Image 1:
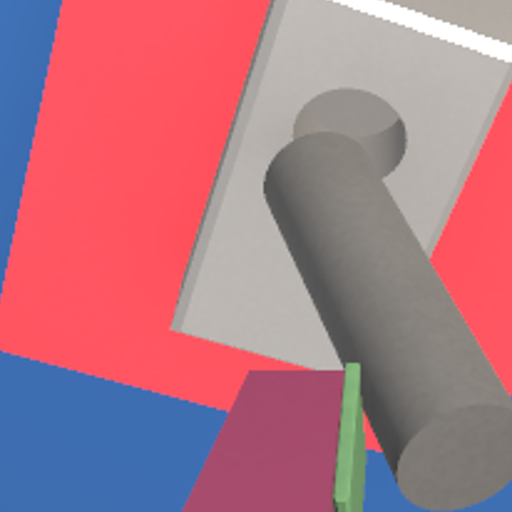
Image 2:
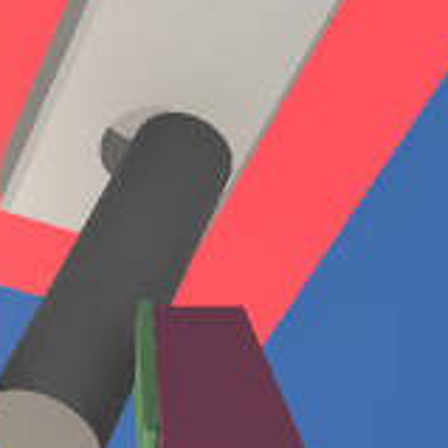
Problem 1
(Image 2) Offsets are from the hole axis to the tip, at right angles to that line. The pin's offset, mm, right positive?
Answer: 3.0 mm

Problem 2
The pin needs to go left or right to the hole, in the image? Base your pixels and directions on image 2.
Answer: Left

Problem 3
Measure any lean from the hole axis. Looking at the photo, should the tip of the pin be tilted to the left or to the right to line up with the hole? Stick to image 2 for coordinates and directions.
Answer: To the left.

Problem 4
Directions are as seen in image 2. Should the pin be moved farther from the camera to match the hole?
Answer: Yes

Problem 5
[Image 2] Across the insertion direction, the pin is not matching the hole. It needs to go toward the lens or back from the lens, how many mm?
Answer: Back from the lens, 1.8 mm.
